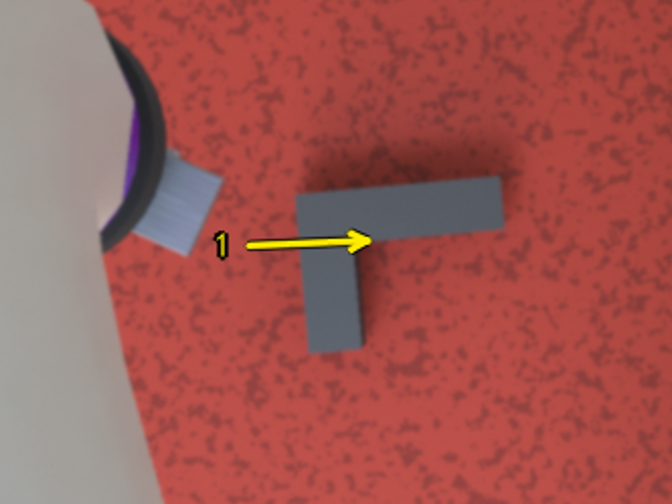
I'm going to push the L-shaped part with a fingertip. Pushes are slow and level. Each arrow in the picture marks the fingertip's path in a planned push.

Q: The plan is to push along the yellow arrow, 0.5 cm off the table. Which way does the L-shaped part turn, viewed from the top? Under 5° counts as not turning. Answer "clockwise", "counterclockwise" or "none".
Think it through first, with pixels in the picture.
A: The push goes from (249, 245) to (367, 240).
In the picture, it goes mostly right.
The center of mass is at (378, 240).
The push's line passes through the center of mass.
Pushing right, through the center of mass, slides it with almost no turn.
Answer: none
